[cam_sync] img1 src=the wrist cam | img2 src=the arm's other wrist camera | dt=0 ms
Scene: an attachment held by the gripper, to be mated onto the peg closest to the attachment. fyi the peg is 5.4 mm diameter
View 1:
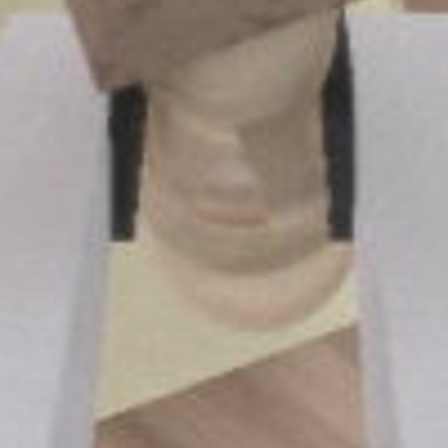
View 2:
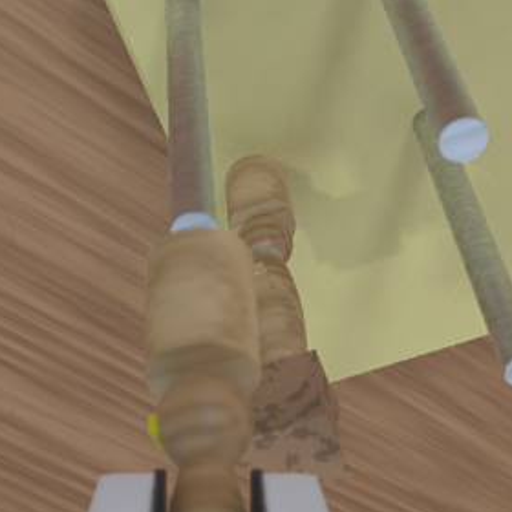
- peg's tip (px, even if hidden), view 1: (266, 152)
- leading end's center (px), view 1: (254, 225)
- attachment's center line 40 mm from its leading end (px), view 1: (228, 14)
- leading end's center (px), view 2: (199, 261)
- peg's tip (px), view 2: (194, 232)
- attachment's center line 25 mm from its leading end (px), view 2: (205, 465)
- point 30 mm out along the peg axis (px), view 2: (203, 406)
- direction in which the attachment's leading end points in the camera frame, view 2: [-0.03, -0.80, 0.60]
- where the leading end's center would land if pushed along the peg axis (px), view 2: (196, 205)
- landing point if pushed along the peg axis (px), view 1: (261, 218)
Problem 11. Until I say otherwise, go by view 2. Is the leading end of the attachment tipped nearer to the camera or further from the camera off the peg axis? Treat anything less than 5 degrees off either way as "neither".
nearer
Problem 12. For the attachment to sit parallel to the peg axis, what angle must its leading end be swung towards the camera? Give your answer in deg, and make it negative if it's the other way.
-14.1
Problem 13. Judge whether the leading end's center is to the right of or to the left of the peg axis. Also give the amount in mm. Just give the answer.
0 mm
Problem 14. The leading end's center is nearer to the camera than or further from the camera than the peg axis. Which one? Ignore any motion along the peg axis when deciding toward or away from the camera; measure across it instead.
nearer
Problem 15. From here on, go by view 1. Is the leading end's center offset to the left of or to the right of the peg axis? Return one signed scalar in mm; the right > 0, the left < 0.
0
